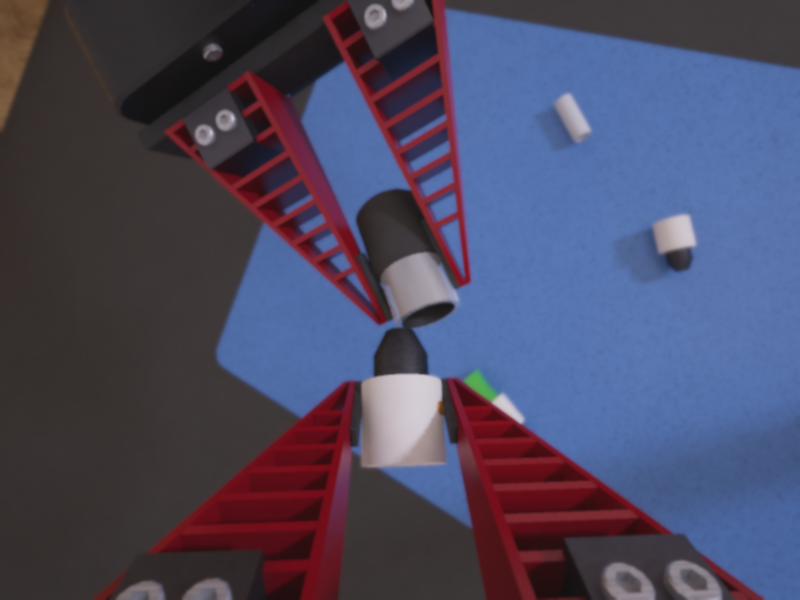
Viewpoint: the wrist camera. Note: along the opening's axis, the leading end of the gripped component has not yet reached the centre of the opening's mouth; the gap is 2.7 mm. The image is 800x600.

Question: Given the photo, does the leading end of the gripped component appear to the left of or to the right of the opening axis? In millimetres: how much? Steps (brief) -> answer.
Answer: Tip at (399, 332), opening at (428, 315)
Gap along the axis ≈ 2.7 mm
Pushed straight in, it lands at (396, 323)
Its miss has a component of 32.4 px left
Scale that way ≈ 3.3 px/mm
Offset = 32.4 / 3.3 = 9.8 mm
Answer: Left, 9.8 mm

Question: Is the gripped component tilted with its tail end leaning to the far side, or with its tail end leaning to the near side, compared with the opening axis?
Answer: Near side

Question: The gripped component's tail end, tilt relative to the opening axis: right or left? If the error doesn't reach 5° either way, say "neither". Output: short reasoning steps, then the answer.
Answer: Tip at (399, 332)
30 mm back along its center line: (403, 437)
If it were straight, that would be at (434, 431)
The difference has a component of 31.1 px left
At about 3.69 px/mm, that's 31.1 / 3.69 = 8.4 mm
Its tail end leans asin(8.4 / 30) = 16° that way, so its tip points right
Answer: Left
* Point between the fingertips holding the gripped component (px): (401, 387)
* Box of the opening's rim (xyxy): [402, 303, 453, 327]
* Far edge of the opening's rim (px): (430, 323)
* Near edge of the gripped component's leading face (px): (397, 327)
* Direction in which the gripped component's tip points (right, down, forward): [-0.03, -0.92, 0.39]
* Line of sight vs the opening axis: 72°
